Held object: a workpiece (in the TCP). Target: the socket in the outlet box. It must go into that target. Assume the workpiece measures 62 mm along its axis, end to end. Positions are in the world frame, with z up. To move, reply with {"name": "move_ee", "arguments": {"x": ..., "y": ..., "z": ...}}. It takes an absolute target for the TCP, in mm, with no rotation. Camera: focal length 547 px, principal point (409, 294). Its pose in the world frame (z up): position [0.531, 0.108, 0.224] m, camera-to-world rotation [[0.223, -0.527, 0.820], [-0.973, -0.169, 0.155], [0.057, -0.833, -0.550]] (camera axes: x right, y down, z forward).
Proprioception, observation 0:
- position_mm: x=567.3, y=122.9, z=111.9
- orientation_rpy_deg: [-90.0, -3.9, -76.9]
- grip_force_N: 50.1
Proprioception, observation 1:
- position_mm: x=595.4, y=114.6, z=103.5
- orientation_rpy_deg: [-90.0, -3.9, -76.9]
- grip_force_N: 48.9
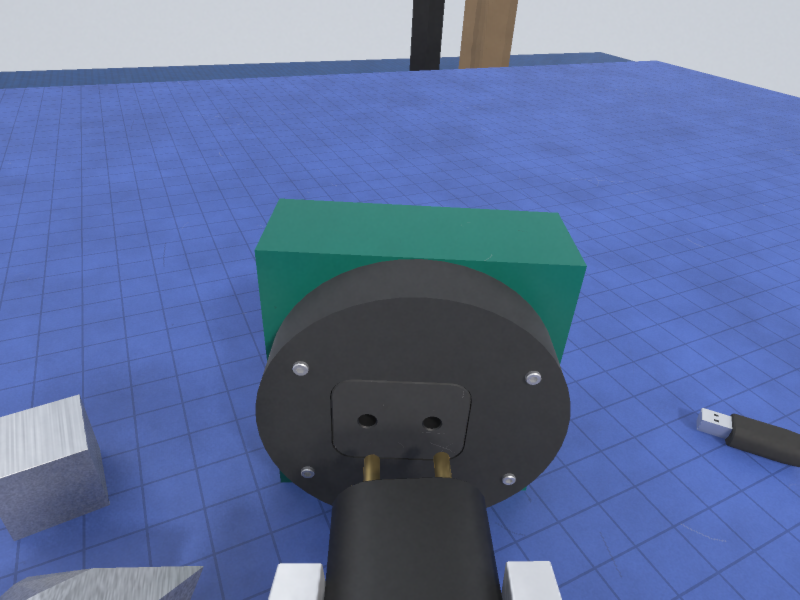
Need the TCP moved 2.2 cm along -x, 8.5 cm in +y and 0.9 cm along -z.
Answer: {"name": "move_ee", "arguments": {"x": 573.4, "y": 199.6, "z": 94.5}}
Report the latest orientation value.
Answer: [-90.0, -3.9, -76.9]
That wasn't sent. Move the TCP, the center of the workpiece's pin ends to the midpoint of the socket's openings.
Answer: {"name": "move_ee", "arguments": {"x": 606.9, "y": 119.4, "z": 103.9}}
